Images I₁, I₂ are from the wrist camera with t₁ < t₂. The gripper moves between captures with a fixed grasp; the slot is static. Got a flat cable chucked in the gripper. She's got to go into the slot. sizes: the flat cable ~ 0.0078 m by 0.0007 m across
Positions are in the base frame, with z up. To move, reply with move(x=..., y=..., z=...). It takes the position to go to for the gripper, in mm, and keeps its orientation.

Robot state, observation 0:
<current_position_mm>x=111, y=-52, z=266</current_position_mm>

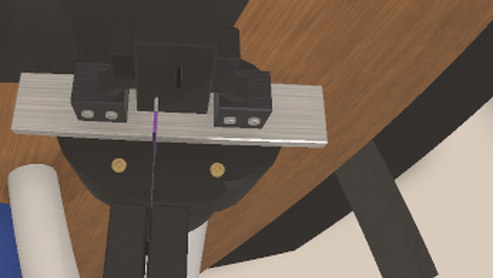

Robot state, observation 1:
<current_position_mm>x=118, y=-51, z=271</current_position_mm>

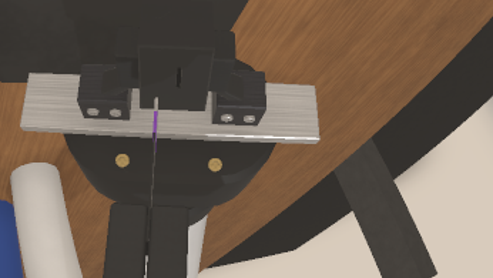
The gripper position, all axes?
x=118, y=-51, z=271
